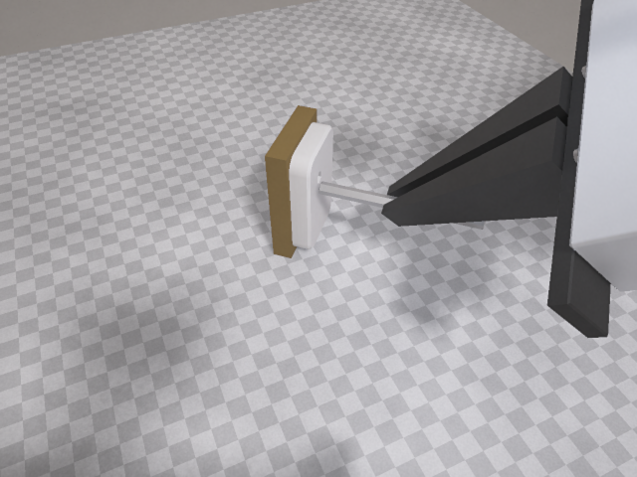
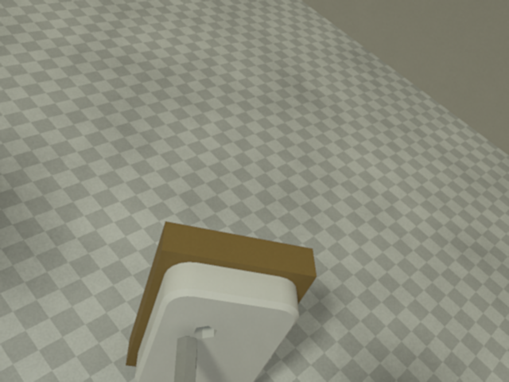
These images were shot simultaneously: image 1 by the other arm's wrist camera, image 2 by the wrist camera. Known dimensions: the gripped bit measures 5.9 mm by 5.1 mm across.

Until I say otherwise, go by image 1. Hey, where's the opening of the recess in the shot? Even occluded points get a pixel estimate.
(319, 177)
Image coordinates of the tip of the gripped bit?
(320, 187)
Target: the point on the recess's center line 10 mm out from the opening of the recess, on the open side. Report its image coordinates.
(340, 181)
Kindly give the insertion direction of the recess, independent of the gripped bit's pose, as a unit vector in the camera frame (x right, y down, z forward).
[-0.95, -0.23, 0.21]
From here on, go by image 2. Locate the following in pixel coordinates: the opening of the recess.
(205, 332)
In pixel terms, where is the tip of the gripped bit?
(187, 340)
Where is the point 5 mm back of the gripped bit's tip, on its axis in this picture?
(186, 358)
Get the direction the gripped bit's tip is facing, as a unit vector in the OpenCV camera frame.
[-0.03, -0.71, 0.71]
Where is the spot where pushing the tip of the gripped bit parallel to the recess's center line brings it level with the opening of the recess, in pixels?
(187, 333)
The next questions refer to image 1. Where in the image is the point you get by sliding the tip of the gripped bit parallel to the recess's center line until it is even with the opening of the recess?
(316, 186)
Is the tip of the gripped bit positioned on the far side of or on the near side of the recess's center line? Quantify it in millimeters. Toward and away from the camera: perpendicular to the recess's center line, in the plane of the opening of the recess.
near side, 2 mm
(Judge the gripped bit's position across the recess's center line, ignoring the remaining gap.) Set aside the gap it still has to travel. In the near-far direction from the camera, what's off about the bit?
It's too near the camera.
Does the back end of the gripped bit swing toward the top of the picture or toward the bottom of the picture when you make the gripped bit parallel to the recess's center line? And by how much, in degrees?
0 degrees
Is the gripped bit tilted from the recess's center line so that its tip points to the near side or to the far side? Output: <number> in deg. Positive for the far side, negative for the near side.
0
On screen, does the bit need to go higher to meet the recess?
Yes
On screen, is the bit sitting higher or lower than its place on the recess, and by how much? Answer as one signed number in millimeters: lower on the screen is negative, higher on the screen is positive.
-4 mm
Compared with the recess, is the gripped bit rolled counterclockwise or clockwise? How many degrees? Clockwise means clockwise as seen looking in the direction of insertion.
counterclockwise, 15 degrees
